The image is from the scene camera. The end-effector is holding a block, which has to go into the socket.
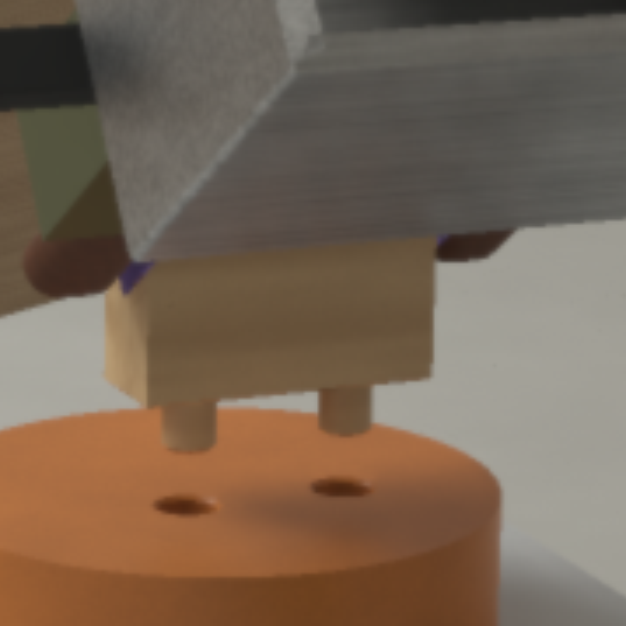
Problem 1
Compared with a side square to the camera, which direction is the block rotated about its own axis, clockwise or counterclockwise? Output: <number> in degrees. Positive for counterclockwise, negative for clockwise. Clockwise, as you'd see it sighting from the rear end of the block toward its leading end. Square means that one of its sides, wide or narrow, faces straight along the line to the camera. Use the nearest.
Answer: 24

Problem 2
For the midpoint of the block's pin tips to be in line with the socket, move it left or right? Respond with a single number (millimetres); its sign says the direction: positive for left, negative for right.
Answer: 0.0

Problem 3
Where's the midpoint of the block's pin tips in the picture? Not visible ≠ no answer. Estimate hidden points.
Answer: [267, 438]

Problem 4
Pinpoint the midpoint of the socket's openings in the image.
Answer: [265, 496]

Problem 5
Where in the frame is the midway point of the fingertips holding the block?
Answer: [265, 249]

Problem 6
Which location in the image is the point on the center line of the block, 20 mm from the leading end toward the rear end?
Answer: [271, 293]

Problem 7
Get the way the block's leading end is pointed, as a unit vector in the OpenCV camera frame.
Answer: [-0.03, 0.99, 0.11]

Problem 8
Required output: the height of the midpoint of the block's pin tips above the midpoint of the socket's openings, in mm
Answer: 8.0 mm

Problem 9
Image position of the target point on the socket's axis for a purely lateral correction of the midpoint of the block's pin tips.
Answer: [267, 438]

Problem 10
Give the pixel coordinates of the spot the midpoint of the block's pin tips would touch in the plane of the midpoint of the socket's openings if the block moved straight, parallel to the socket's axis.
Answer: [265, 496]
